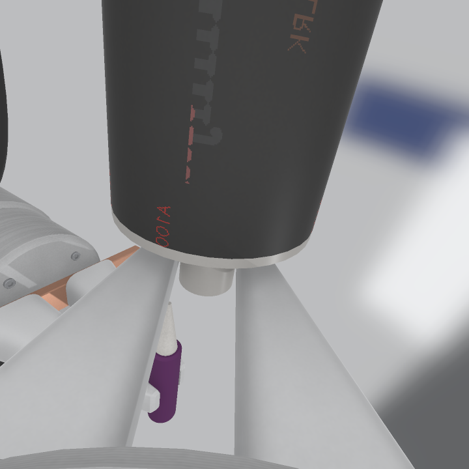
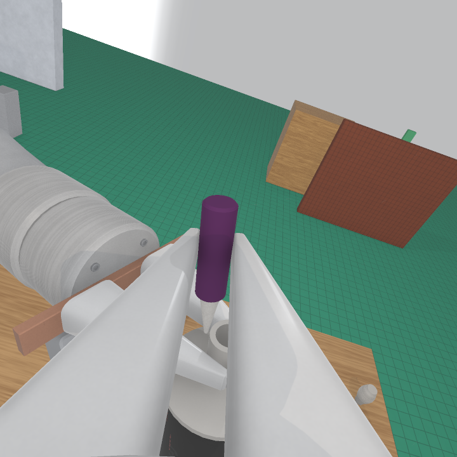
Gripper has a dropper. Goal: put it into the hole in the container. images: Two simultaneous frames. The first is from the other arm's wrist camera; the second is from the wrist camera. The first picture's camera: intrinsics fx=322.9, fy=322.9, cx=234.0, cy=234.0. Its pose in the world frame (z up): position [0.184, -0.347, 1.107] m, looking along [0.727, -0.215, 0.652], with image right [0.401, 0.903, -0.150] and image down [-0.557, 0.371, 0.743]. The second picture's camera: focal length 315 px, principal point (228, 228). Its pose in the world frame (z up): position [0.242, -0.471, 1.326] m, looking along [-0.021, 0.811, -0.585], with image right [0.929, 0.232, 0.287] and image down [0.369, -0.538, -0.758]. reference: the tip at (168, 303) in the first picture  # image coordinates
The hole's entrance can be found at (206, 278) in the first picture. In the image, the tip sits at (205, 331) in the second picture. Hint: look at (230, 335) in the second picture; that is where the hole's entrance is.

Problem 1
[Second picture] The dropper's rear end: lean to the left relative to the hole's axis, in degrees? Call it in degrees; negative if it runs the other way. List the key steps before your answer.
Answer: Tip at (205, 331)
50 mm back along its center line: (216, 236)
If it were straight, that would be at (219, 237)
The difference has a component of 2.8 px to the left
At about 2.73 px/mm, that's 2.8 / 2.73 = 1.0 mm
Its rear end leans asin(1.0 / 50) = 1° that way, so its tip points to the right
Answer: 1
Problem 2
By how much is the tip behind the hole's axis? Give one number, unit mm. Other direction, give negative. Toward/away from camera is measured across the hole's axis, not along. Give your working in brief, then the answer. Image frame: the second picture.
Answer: The second picture: tip at (205, 331), hole at (230, 335)
The first picture: tip at (168, 303), hole at (206, 278)
Let g be the gap along the axis, d the offset away from the second picture's camera, and s the offset to the right in the second picture
s ≈ -11.4 mm
In the second picture it looks -0.8 mm out along the axis: 0.66 g + 0.75 d + 0.04 s = -0.8
In the first picture it looks -12.2 mm across the axis (right is positive): 0.88 d + 0.47 s = -12.2
Solving: g = 8.3 mm, d = -7.8 mm
Answer: -7.8
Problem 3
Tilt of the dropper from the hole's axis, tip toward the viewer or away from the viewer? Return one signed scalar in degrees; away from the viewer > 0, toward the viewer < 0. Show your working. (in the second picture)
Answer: If it were straight, the dropper would be seen about 41° from end-on
It's seen about 42° from end-on
Its rear end leans 42 - 41 = 1° away from the viewer, so its tip points toward the viewer
Answer: -1
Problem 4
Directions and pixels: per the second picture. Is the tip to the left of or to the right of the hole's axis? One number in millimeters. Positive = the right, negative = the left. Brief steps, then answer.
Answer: Tip at (205, 331), hole at (230, 335)
Gap along the axis ≈ 8.3 mm
Pushed straight in, it lands at (204, 344)
Its miss has a component of 24.3 px to the left
Scale that way ≈ 2.13 px/mm
Offset = 24.3 / 2.13 = 11.4 mm
Answer: -11.4
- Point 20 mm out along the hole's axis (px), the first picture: (200, 317)
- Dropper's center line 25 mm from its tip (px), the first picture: (165, 350)
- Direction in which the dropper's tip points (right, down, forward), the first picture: [0.15, -0.87, -0.47]
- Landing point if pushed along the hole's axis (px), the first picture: (170, 285)
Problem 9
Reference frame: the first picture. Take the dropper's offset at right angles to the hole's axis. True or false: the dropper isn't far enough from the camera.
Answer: True
